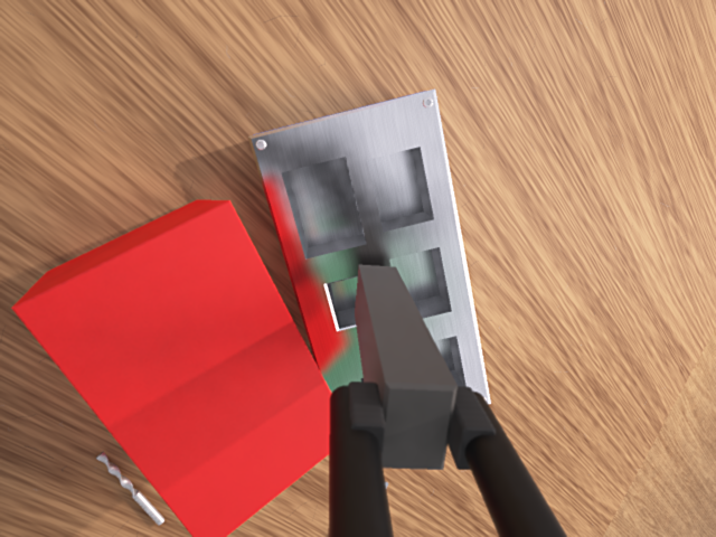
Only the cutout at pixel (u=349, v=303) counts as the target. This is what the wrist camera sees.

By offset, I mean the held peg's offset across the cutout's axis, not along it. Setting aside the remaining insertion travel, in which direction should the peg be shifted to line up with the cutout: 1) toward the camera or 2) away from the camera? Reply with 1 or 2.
2

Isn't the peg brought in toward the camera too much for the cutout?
Yes

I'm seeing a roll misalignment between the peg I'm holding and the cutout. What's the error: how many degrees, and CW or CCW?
18° CW

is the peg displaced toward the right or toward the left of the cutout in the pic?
toward the right

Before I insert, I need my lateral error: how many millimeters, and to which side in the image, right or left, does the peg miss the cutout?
14.8 mm, right

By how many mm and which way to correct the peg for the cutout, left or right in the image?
14.8 mm left
